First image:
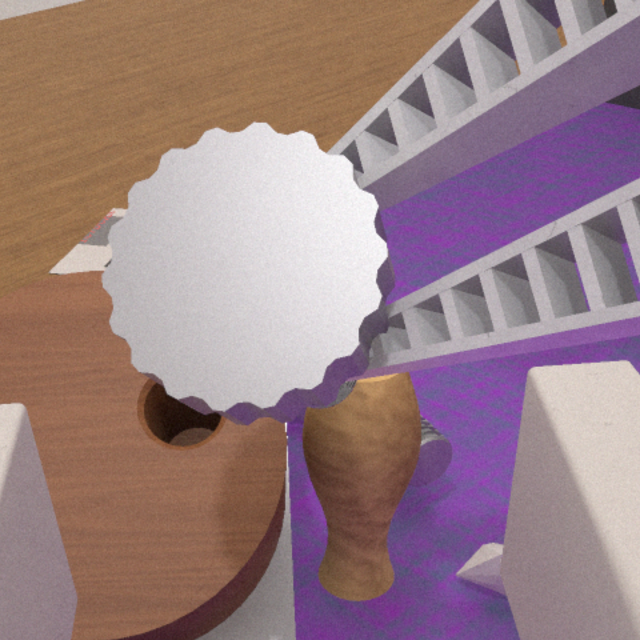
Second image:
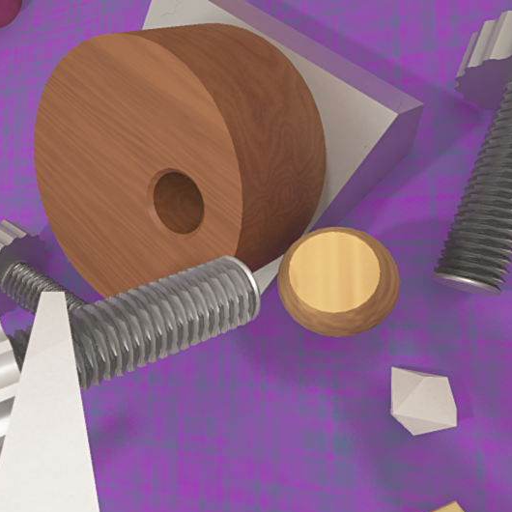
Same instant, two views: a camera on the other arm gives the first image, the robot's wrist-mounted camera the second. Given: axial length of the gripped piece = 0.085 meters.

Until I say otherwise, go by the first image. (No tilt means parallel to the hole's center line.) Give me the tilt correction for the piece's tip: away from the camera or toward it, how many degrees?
Toward the camera, 9°

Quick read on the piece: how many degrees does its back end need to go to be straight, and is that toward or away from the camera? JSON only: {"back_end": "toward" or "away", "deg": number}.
{"back_end": "away", "deg": 9}

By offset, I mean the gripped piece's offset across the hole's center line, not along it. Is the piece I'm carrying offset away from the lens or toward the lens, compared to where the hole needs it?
It's offset away from the lens.

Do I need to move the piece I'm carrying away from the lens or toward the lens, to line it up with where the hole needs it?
I need to move it toward the lens.

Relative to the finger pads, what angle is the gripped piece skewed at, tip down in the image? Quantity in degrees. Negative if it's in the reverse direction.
0

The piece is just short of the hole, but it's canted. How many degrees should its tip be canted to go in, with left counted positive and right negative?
+12°

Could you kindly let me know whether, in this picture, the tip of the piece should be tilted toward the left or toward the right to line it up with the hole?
The tip should be tilted toward the left.
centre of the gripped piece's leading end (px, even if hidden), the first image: (321, 371)
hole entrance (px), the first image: (182, 406)
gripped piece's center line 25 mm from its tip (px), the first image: (303, 348)
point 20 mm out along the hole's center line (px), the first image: (174, 378)
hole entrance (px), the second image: (174, 204)
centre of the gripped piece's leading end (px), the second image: (237, 288)
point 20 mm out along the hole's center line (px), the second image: (131, 222)
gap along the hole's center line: 13 mm
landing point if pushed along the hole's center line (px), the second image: (263, 272)
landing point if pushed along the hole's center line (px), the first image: (318, 390)
